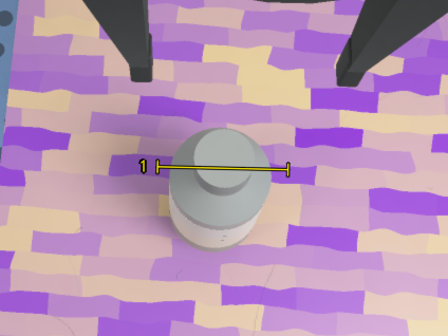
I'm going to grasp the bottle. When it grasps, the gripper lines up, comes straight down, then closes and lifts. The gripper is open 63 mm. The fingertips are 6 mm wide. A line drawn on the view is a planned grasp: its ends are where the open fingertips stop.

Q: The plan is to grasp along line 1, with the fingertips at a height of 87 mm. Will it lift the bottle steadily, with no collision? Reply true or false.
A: true
